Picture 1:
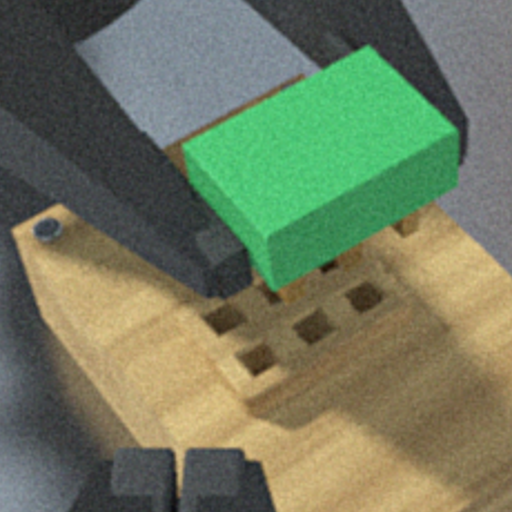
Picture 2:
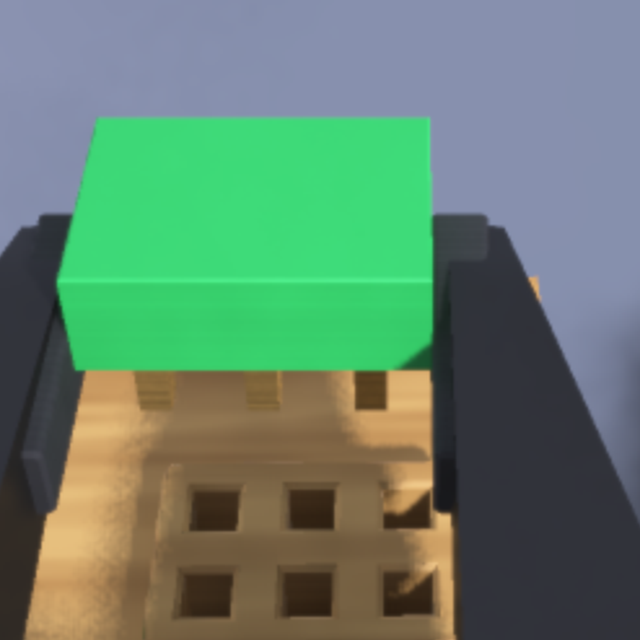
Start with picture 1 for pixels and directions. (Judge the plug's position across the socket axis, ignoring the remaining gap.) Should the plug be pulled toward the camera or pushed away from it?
pushed

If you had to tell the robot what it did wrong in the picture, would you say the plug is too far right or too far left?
I'd say it's too far right.

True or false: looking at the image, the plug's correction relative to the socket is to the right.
False

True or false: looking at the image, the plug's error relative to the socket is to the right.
True
